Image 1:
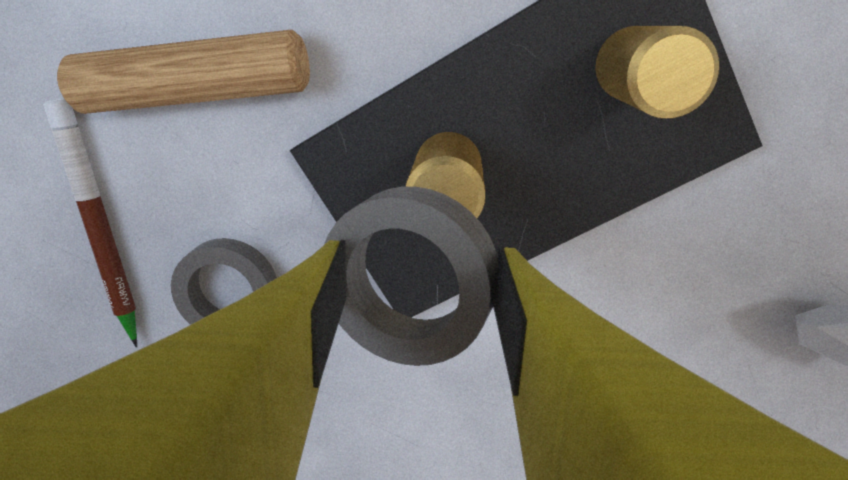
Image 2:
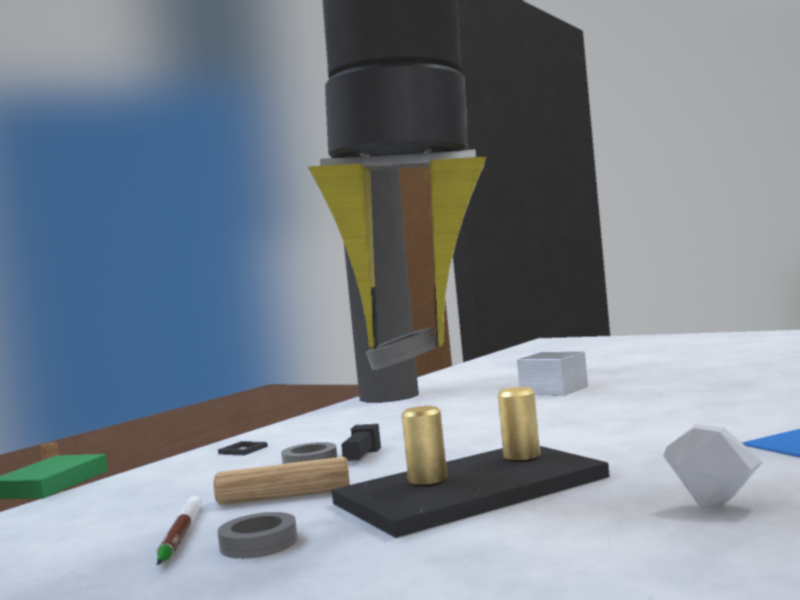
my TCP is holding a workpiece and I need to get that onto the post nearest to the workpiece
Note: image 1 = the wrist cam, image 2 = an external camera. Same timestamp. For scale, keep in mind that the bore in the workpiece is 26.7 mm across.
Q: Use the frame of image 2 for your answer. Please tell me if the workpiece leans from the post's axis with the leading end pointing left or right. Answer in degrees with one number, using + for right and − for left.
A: 15

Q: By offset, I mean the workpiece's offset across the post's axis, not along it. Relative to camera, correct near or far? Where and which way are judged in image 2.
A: Far

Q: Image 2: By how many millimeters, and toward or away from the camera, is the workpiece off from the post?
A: 8.1 mm toward the camera.

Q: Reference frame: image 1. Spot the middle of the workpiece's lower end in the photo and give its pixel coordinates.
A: (416, 268)

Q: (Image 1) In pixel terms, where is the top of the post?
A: (444, 197)

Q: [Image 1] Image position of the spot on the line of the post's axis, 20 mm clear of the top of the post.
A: (441, 220)

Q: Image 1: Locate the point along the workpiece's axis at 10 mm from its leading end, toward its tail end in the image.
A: (401, 285)

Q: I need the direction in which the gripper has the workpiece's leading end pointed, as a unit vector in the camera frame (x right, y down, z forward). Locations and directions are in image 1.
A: [0.32, -0.32, 0.89]

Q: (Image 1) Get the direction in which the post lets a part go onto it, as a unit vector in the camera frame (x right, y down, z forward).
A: [0.07, -0.35, 0.93]

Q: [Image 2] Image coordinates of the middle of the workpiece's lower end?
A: (405, 357)

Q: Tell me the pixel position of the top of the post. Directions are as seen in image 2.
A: (420, 408)

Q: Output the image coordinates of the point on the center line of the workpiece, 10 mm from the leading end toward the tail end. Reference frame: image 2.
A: (399, 340)

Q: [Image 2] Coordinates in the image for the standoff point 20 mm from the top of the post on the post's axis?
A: (417, 374)

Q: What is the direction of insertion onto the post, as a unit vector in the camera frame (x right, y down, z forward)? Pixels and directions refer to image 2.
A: [0.10, 0.99, 0.04]

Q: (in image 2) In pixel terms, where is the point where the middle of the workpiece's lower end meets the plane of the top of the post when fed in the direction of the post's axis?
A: (411, 412)

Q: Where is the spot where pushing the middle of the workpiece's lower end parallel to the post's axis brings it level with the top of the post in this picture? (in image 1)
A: (425, 224)

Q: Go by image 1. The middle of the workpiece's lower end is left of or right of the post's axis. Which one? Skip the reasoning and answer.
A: Left

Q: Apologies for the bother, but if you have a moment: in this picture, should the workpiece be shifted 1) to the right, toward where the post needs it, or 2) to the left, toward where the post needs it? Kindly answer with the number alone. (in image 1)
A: 1
